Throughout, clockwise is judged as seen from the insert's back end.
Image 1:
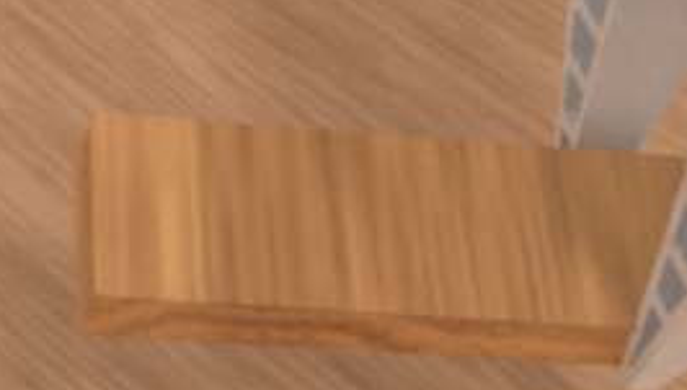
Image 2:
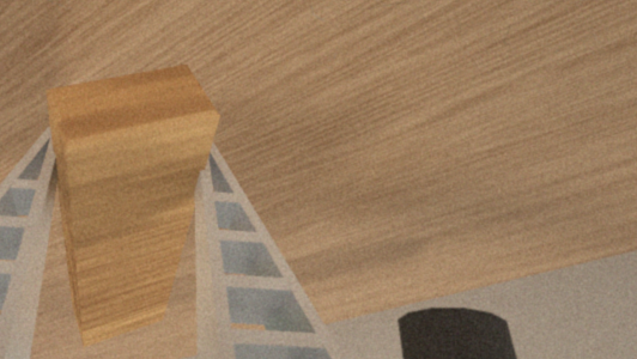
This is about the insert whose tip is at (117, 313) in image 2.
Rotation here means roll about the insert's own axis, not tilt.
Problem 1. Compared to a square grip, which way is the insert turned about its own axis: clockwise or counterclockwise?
counterclockwise
